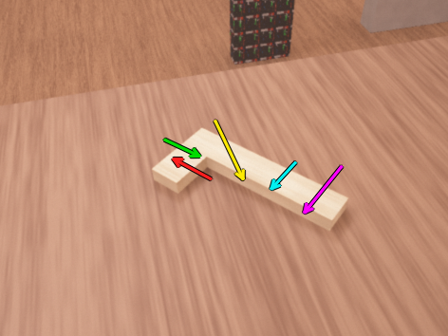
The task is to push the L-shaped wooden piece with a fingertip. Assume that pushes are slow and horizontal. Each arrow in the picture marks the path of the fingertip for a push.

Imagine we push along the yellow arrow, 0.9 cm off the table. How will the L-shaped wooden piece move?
It slides, and turns counterclockwise by about 25° (seen from above).
